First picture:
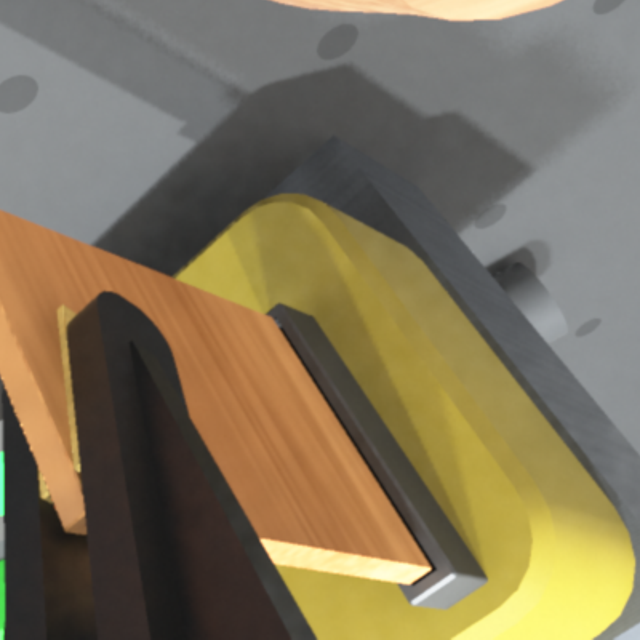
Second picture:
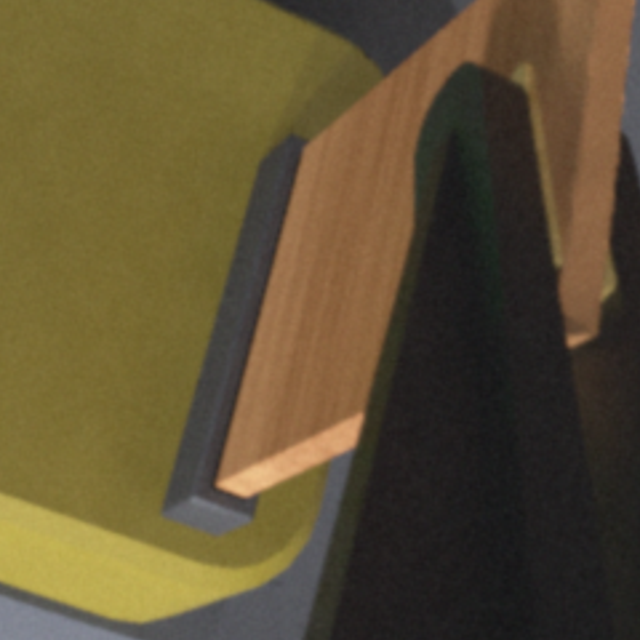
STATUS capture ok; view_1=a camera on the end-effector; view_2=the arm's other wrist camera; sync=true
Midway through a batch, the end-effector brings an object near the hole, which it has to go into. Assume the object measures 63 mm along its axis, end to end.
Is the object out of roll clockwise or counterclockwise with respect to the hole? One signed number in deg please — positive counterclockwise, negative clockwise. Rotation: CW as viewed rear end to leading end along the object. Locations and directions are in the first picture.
0.0
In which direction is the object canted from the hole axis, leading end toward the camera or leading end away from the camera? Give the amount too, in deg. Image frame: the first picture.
0.0 deg
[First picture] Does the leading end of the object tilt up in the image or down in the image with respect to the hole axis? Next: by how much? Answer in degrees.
0.0 deg
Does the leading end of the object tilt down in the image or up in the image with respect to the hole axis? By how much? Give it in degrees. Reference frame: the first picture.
0.0 deg
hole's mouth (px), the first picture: (338, 440)
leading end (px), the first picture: (335, 440)
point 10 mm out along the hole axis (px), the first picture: (298, 429)
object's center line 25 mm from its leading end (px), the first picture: (226, 408)
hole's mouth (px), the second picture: (274, 311)
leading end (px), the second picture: (276, 309)
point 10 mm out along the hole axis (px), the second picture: (312, 285)
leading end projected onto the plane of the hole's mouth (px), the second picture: (274, 311)
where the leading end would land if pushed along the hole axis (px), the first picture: (338, 440)
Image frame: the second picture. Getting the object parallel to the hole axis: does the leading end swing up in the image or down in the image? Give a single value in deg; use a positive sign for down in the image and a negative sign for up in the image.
0.0
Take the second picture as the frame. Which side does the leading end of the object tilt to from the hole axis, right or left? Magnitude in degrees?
0.0 deg
